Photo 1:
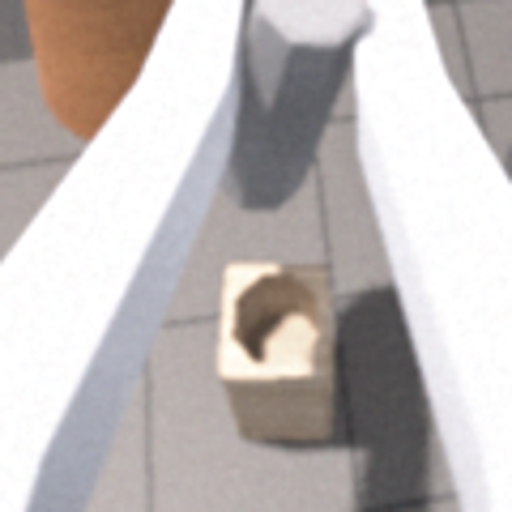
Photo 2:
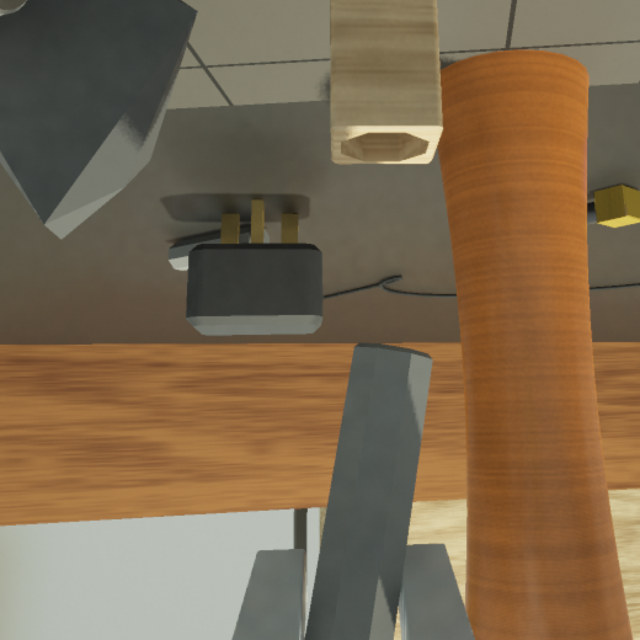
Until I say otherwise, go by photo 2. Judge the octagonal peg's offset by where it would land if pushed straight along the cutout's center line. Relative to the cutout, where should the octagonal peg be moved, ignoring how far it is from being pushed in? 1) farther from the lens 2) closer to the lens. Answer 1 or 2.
2
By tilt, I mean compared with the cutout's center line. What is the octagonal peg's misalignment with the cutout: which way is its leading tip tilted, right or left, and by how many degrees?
Right, 10 degrees
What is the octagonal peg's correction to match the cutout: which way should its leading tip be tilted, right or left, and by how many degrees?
Left, 10 degrees
